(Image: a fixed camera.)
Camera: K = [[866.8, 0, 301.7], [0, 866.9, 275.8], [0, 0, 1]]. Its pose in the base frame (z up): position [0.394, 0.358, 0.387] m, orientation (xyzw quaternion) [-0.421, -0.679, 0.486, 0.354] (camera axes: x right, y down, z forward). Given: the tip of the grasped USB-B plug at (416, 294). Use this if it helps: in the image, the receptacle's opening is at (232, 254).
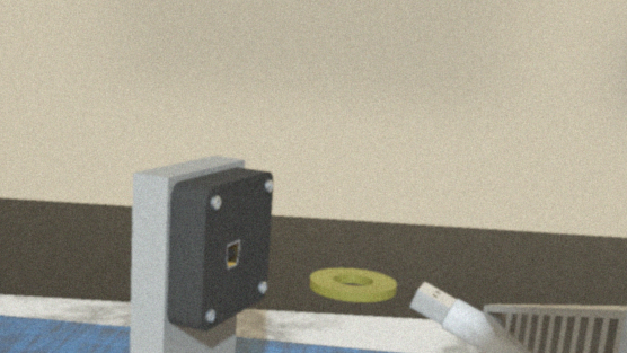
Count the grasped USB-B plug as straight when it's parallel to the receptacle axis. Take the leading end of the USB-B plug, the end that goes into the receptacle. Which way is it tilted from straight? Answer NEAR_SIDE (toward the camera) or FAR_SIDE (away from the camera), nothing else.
NEAR_SIDE

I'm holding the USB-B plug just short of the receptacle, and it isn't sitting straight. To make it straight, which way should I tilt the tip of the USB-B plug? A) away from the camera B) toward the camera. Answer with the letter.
A

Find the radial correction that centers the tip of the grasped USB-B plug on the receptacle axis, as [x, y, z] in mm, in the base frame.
[-4.3, 0.0, 0.7]

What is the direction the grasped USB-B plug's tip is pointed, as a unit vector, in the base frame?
[0.02, -0.94, 0.35]

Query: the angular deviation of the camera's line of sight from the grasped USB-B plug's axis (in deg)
84

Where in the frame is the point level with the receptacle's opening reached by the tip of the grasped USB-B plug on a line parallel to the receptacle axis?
(227, 259)

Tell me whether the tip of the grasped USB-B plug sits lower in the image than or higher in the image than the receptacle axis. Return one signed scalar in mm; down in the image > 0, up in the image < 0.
+1.9

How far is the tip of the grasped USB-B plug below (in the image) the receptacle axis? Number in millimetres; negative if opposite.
+1.9

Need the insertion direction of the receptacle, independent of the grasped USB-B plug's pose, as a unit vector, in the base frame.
[0.00, -1.00, 0.00]

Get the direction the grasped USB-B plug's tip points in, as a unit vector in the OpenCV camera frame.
[-0.84, -0.49, 0.22]

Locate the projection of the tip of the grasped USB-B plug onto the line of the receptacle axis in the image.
(420, 289)

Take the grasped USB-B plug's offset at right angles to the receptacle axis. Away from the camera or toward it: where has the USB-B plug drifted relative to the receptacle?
Toward it

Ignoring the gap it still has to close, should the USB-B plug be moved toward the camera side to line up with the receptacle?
No

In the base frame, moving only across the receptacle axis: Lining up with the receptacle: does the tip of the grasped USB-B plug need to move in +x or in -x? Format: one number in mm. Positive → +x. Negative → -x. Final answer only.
-4.3

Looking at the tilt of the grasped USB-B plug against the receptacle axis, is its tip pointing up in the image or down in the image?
Up

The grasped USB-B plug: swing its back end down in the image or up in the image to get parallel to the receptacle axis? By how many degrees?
19° up

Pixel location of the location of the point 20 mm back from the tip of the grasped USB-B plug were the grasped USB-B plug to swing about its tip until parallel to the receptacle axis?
(477, 306)
